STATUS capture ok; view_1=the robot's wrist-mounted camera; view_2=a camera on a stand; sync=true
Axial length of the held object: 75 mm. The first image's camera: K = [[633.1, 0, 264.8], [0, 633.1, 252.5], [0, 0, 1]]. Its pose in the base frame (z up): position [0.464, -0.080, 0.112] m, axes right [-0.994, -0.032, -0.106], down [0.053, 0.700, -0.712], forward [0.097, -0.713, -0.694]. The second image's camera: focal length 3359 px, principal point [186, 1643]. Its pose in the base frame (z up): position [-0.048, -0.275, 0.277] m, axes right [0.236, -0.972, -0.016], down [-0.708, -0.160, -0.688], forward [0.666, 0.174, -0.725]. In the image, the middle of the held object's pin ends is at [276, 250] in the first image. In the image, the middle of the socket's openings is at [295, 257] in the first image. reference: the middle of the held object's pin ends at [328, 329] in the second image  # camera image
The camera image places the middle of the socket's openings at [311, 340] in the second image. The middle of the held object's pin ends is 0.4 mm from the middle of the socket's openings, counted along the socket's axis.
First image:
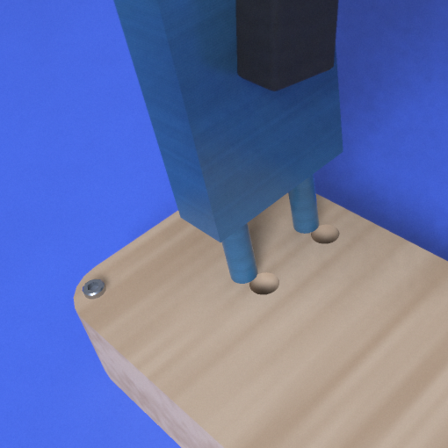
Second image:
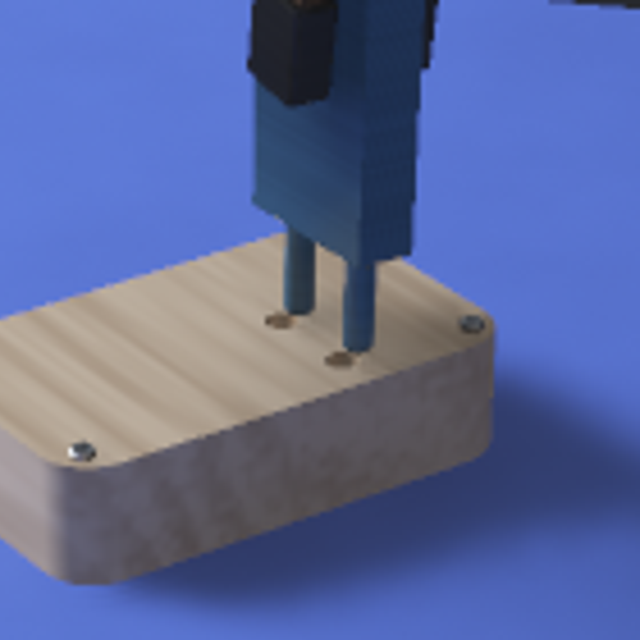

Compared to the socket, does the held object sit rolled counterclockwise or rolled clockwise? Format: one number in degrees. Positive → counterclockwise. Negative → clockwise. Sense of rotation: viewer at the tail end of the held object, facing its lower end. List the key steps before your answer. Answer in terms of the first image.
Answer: Across its lower end, its midline runs from [234, 283] to [314, 220]
Matched to the socket, that would run from [235, 283] to [314, 219]
So it's rolled about 1° clockwise
=> -1
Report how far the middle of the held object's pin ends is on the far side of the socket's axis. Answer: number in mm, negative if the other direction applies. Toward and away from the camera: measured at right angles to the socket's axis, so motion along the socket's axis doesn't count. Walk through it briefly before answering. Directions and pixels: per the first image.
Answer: The first image: lower end at [276, 250], socket at [295, 257]
The second image: lower end at [328, 329], socket at [311, 340]
Let g be the gap along the axis, d the offset away from the first image's camera, and s the offset to the right in the first image
s ≈ -3.5 mm
In the first image it looks 1.8 mm out along the axis: 0.71 g + 0.7 d + 0.01 s = 1.8
In the second image it looks 2.6 mm across the axis (right is positive): 0.99 d - 0.12 s = 2.6
Solving: g = 0.4 mm, d = 2.2 mm
=> +2.2
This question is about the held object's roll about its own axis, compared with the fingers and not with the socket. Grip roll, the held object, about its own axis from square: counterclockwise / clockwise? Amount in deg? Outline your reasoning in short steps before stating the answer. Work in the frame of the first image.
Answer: Across its lower end, its midline runs from [234, 283] to [314, 220]
Square in the fingers, that would run from [234, 283] to [315, 220]
So it's rolled about 0°
=> 0 degrees
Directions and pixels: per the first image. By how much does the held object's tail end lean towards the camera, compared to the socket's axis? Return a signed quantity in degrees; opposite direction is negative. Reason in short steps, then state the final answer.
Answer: Lower end at [276, 250]
30 mm back along its center line: [252, 116]
If it were straight, that would be at [259, 116]
The difference has a component of 1.4 px away from the camera
At about 3.37 px/mm, that's 1.4 / 3.37 = 0.4 mm
Its tail end leans asin(0.4 / 30) = 1° that way, so its lower end points towards the camera
=> -1
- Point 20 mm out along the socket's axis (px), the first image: [287, 174]
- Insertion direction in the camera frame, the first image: [0.11, 0.71, 0.69]
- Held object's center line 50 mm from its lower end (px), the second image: [338, 5]
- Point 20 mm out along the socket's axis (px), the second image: [313, 217]
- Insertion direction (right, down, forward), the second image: [0.02, 0.69, 0.73]
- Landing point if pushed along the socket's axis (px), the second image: [328, 331]
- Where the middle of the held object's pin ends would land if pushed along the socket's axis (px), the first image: [276, 252]
